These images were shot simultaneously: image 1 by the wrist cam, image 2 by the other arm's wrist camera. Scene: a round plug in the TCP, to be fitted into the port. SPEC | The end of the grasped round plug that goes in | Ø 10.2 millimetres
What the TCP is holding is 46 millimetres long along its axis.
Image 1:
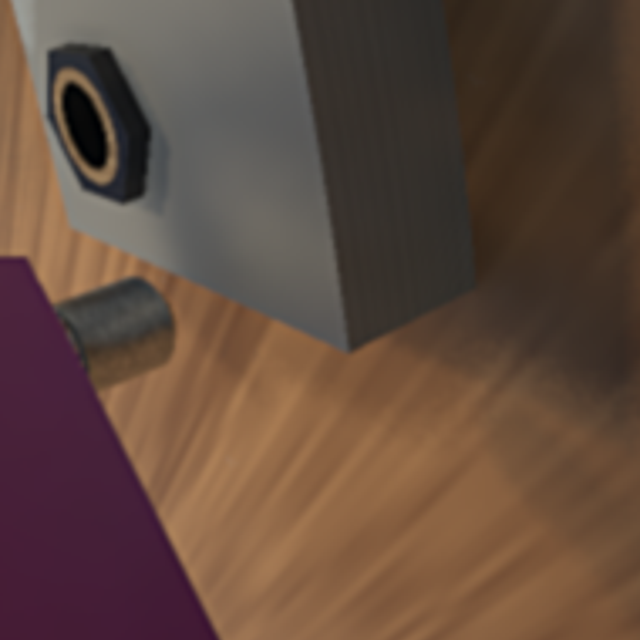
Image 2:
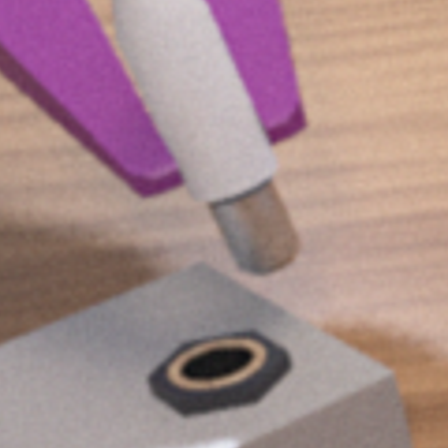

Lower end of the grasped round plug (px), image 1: (155, 317)
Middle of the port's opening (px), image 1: (84, 126)
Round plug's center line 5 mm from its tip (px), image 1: (118, 332)
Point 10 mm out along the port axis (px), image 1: (6, 154)
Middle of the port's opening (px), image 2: (217, 363)
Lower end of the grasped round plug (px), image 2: (273, 264)
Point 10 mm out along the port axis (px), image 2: (199, 300)
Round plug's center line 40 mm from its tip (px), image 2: (157, 13)
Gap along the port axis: 0.37 cm
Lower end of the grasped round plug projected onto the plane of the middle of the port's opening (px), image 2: (279, 286)
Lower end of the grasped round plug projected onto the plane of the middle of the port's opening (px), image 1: (184, 305)

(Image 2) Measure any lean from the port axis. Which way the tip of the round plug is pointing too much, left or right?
It points too much to the right.

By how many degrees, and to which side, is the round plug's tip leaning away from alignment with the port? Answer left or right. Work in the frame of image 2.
9 degrees, right

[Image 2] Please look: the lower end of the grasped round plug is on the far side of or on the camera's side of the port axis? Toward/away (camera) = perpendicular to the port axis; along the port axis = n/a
Far side

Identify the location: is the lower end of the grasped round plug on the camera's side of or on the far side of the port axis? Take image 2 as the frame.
Far side

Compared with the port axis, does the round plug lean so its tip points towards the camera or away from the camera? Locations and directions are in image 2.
Towards

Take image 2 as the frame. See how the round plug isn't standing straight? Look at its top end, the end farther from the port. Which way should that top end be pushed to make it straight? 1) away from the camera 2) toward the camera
2
